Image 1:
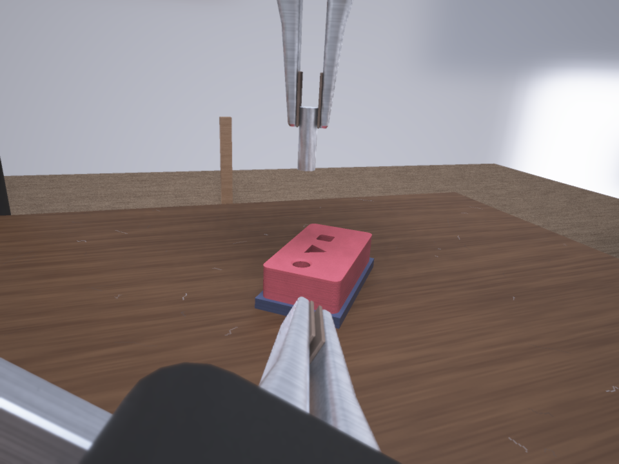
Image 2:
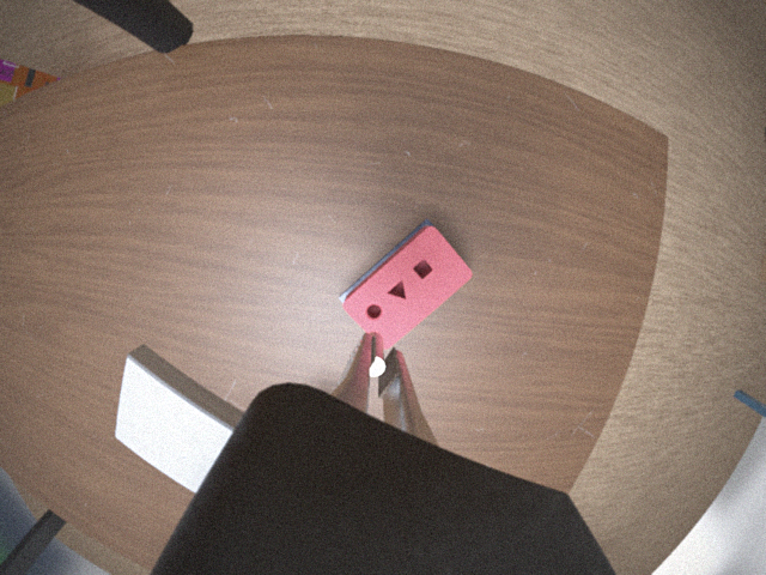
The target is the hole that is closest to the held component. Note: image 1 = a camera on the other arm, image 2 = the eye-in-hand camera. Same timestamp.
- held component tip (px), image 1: (306, 169)
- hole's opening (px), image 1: (301, 263)
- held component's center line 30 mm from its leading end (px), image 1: (309, 110)
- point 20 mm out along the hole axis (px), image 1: (303, 230)
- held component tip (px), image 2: (374, 340)
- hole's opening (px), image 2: (374, 311)
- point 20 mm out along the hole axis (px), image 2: (373, 321)
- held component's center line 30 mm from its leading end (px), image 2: (373, 365)
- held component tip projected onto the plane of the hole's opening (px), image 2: (374, 311)
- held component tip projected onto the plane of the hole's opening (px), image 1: (301, 262)
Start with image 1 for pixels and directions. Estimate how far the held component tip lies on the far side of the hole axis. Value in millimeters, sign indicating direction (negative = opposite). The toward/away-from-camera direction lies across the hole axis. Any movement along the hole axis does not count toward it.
+1
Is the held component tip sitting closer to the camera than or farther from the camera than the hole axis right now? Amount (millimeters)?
farther, 1 mm
